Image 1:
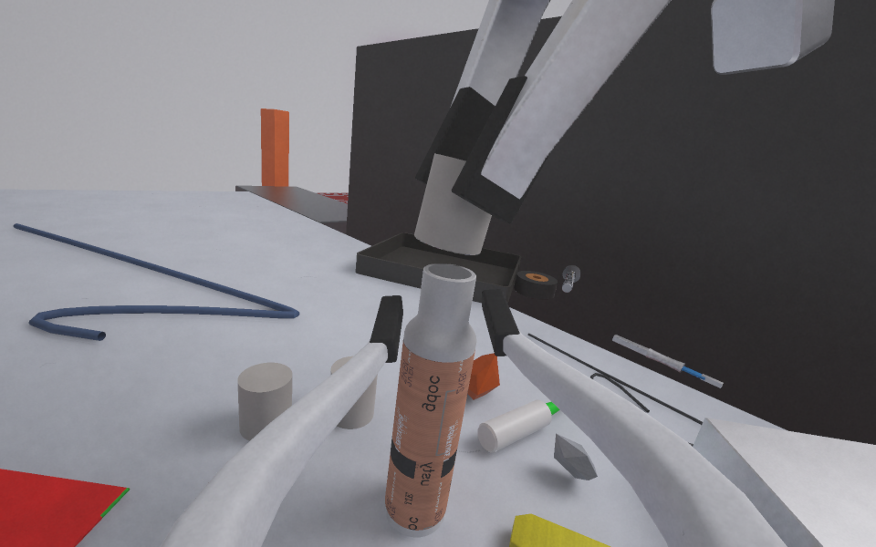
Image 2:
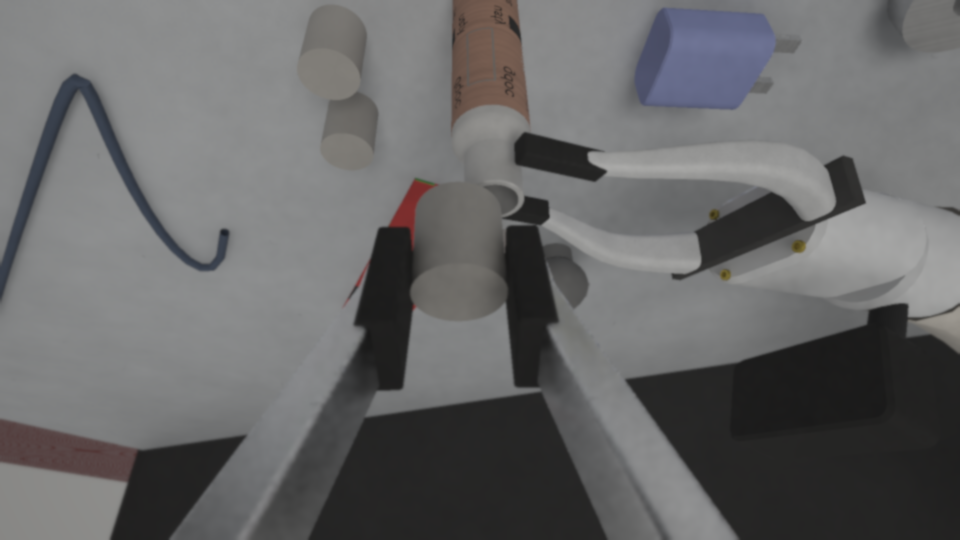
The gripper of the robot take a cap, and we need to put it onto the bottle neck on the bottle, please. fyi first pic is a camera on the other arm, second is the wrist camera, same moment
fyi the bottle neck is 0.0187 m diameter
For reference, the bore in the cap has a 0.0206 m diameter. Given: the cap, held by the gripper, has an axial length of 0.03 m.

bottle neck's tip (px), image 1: [450, 271]
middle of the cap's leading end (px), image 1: [447, 243]
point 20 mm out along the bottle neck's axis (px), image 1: [458, 215]
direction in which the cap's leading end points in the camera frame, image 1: [-0.25, 0.93, 0.26]
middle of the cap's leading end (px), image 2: [458, 213]
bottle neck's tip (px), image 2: [494, 200]
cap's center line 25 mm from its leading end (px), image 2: [459, 279]
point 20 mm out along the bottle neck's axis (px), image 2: [496, 255]
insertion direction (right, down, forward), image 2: [-0.03, -0.85, 0.53]
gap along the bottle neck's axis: 6.9 mm
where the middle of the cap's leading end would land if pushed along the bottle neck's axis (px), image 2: [458, 195]
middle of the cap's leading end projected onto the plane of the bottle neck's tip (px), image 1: [444, 261]
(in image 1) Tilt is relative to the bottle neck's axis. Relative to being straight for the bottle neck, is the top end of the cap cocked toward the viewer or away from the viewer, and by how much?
Away from the viewer, 2.9°
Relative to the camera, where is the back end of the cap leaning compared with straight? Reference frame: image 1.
Away from the camera
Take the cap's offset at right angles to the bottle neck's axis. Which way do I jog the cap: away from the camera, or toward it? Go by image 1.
toward
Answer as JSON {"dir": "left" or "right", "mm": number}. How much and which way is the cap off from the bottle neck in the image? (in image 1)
{"dir": "left", "mm": 2.4}
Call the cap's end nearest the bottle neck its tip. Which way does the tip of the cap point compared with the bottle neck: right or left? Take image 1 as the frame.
Left
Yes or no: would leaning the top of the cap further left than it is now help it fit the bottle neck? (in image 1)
yes
